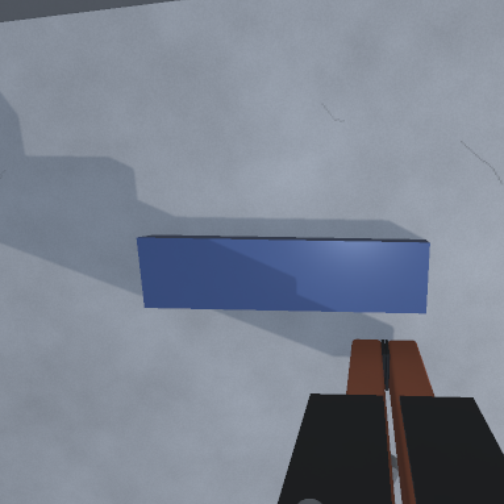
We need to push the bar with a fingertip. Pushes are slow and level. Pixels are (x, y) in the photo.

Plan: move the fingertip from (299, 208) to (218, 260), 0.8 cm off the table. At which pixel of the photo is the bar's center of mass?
(286, 273)

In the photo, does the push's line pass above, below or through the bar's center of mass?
Above it

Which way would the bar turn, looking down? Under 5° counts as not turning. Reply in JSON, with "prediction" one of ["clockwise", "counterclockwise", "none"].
{"prediction": "counterclockwise"}
